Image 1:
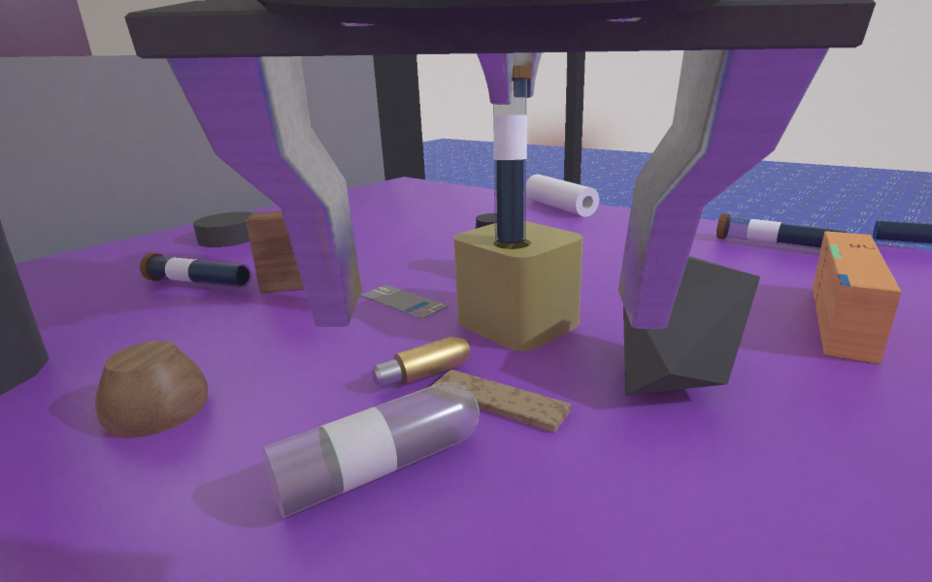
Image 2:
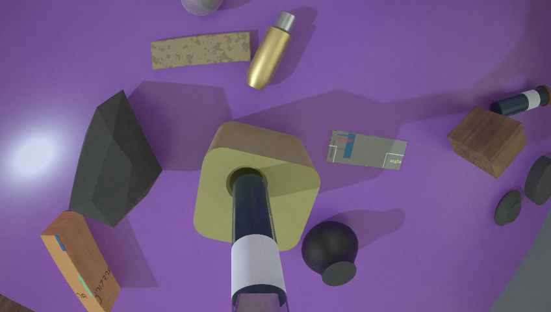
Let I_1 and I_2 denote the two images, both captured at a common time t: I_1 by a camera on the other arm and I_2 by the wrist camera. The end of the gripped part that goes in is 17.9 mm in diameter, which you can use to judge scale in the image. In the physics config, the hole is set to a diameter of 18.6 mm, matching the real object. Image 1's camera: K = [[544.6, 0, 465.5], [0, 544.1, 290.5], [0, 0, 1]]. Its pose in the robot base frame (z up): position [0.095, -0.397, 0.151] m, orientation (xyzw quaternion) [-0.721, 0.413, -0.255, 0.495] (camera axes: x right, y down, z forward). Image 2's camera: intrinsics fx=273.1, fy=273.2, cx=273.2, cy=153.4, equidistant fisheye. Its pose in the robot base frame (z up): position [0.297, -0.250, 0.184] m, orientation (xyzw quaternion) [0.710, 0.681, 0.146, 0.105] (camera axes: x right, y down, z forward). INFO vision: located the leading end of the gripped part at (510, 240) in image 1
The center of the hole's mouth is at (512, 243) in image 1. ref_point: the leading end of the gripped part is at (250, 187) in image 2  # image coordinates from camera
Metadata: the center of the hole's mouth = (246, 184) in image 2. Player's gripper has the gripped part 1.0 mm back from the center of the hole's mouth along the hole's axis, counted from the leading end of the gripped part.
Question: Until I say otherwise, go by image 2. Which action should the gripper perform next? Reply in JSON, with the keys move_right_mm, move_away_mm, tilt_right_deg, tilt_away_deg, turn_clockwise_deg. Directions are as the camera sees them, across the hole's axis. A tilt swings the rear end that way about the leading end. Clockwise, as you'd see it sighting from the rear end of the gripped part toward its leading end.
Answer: {"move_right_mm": -1.8, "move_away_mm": -1.0, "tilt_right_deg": -3, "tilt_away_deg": -5, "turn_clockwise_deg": 0}
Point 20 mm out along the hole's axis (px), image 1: (511, 209)
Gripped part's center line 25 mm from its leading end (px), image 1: (510, 196)
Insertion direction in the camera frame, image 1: [0.04, 0.92, 0.38]
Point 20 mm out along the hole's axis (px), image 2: (245, 204)
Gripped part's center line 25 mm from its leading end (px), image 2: (252, 217)
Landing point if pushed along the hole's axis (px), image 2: (250, 186)
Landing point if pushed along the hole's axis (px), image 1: (510, 242)
